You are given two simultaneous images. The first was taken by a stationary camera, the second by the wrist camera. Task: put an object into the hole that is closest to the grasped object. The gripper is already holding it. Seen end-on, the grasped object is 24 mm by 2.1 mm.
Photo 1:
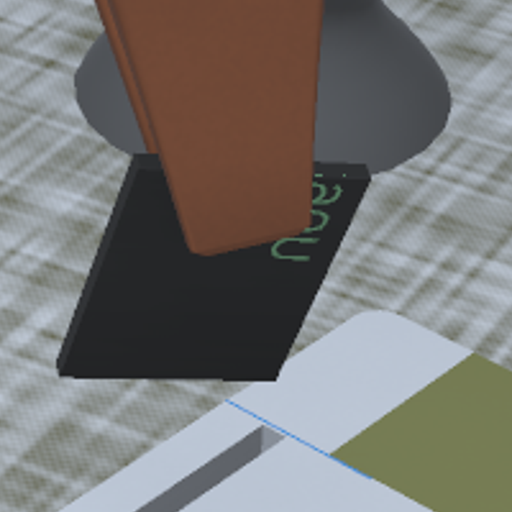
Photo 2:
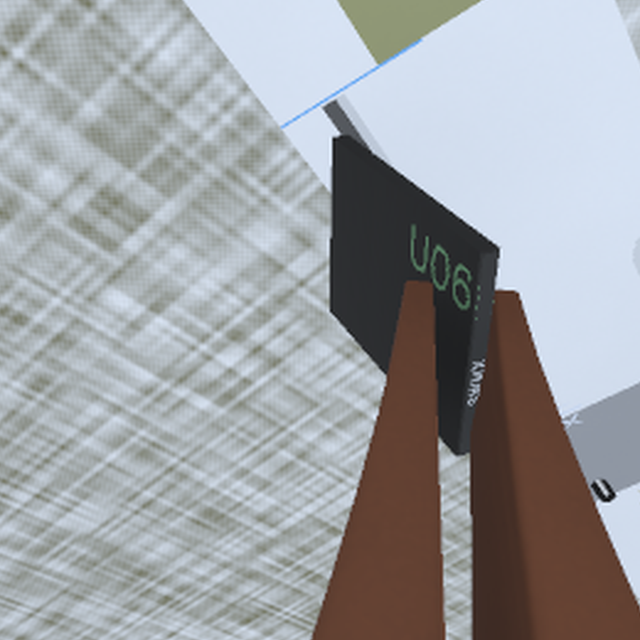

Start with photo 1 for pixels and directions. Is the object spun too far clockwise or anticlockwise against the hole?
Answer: clockwise

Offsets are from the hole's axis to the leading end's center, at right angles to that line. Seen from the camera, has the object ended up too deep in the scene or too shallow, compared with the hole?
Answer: Too deep

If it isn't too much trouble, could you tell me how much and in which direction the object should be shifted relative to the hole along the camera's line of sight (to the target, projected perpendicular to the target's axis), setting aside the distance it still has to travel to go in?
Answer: 6.3 mm toward the camera

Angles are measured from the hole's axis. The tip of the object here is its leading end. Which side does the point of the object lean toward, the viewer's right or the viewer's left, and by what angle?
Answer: The viewer's left, 14.2°

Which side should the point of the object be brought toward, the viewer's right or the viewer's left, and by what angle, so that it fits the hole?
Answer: The viewer's right, 14.2°

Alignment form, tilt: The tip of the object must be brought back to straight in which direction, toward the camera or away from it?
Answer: The tip must be brought back 13.2° toward the camera.

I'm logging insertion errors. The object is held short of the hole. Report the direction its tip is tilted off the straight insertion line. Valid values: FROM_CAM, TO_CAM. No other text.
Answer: FROM_CAM

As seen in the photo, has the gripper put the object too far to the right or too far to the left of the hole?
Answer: It has put it too far to the left.

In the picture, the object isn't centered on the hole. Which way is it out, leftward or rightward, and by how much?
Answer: Leftward, 3.8 mm
